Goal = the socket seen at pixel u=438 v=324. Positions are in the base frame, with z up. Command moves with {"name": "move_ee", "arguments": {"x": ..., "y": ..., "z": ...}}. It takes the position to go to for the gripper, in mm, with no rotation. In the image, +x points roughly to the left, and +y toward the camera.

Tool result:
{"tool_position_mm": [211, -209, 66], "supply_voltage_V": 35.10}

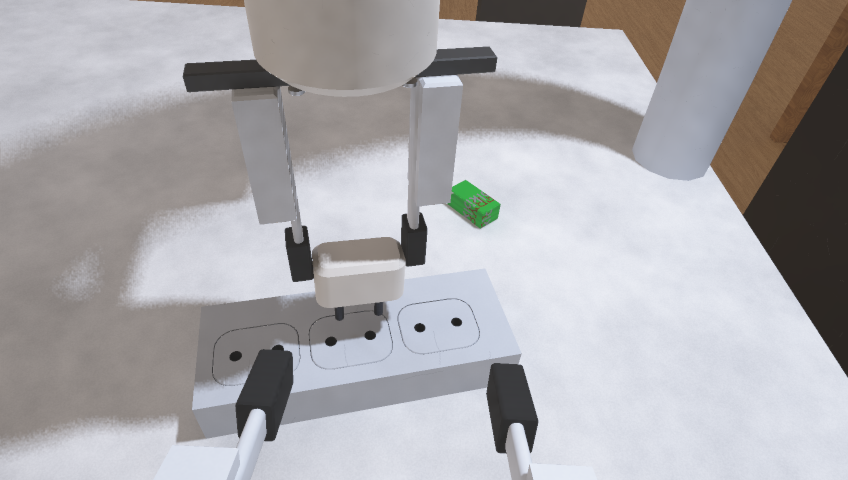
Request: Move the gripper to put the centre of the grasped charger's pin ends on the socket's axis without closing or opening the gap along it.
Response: {"name": "move_ee", "arguments": {"x": 172, "y": -208, "z": 66}}
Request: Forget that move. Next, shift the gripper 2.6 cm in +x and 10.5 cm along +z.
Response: {"name": "move_ee", "arguments": {"x": 237, "y": -209, "z": 171}}
